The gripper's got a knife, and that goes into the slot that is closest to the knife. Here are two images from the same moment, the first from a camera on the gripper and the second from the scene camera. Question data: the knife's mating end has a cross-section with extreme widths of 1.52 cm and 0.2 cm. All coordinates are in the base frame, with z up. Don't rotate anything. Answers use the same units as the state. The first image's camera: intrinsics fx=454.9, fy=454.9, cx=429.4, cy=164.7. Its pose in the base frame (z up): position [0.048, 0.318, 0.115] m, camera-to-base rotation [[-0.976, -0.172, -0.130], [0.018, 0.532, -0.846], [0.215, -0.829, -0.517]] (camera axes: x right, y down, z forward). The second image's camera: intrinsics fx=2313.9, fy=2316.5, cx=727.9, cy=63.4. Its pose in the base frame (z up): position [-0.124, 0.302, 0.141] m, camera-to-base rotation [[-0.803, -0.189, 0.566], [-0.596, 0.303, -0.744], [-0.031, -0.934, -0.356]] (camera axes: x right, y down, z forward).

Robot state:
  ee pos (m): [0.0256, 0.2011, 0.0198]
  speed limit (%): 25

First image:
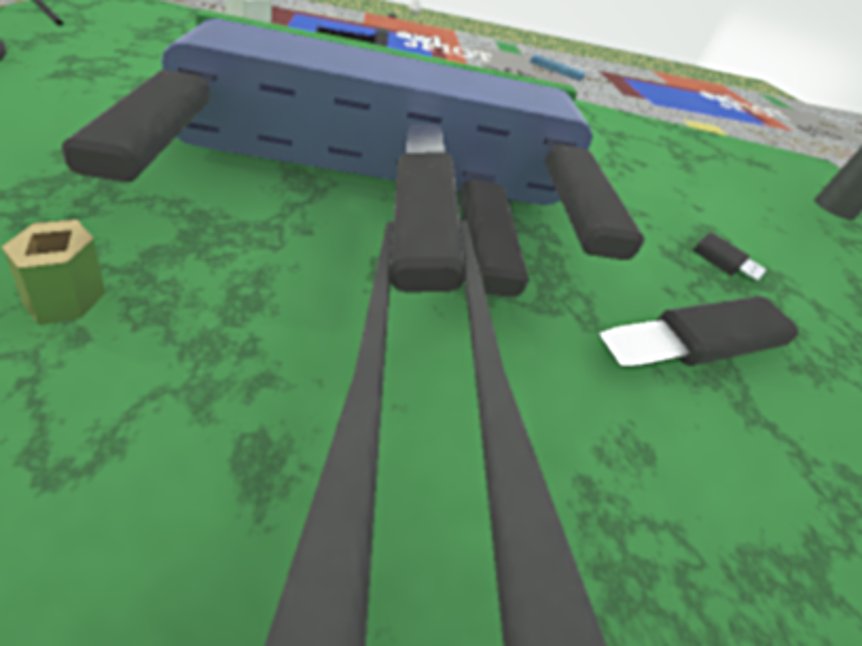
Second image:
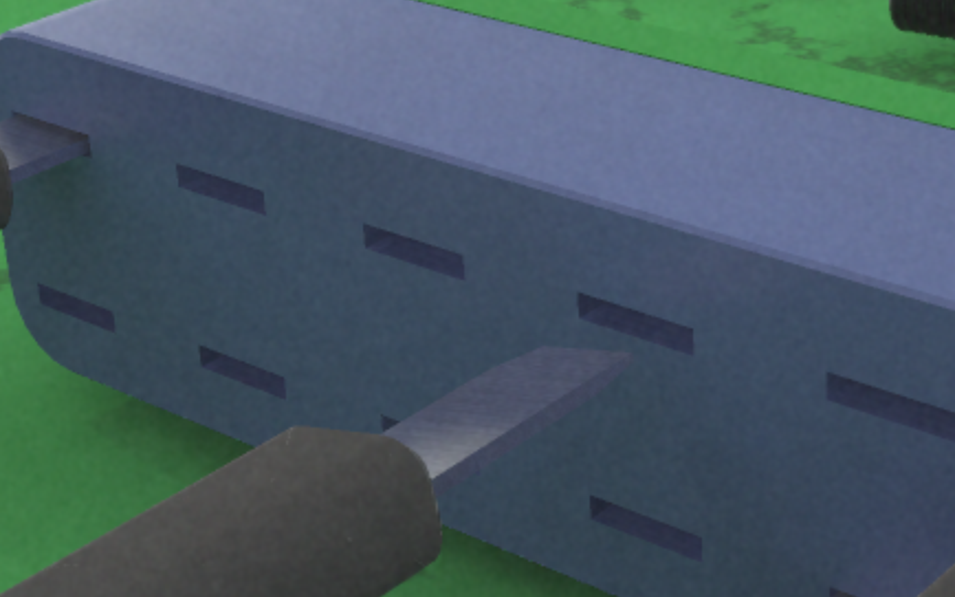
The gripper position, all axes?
[0.0256, 0.2011, 0.0198]
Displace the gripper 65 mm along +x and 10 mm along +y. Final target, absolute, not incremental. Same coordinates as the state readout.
[0.0906, 0.2111, 0.0198]
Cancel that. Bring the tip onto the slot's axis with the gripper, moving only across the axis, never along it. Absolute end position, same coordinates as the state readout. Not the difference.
[0.0257, 0.2011, 0.0198]
